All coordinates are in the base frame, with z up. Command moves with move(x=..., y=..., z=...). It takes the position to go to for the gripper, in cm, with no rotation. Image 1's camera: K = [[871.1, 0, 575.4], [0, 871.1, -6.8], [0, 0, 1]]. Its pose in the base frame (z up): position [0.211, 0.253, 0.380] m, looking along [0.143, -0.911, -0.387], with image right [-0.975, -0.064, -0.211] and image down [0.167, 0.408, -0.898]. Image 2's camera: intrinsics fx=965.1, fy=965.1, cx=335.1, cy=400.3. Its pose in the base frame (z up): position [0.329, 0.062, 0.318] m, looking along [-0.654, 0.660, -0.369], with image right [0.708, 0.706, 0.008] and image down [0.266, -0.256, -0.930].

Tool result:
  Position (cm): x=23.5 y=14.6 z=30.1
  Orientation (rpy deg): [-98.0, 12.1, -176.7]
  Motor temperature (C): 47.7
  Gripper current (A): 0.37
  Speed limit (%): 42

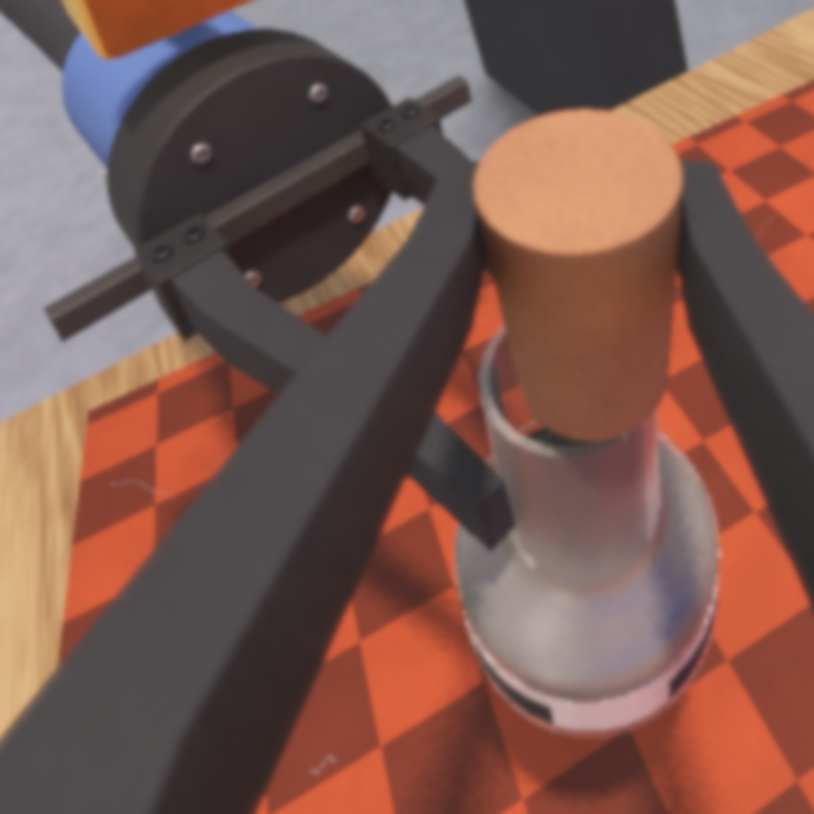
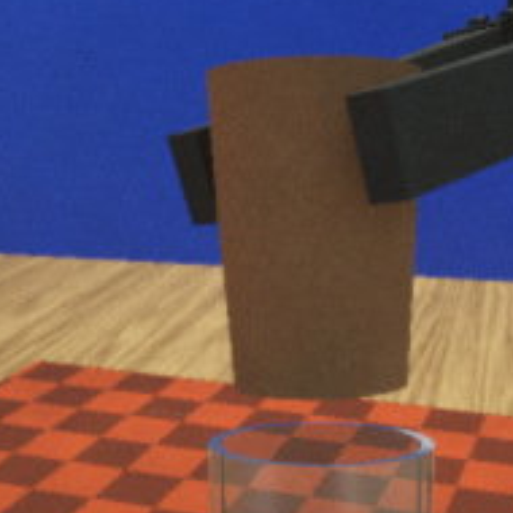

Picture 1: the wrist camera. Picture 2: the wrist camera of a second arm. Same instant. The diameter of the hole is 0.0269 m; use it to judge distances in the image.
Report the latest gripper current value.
0.37 A

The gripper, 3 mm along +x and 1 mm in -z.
move(x=23.8, y=14.6, z=30.0)
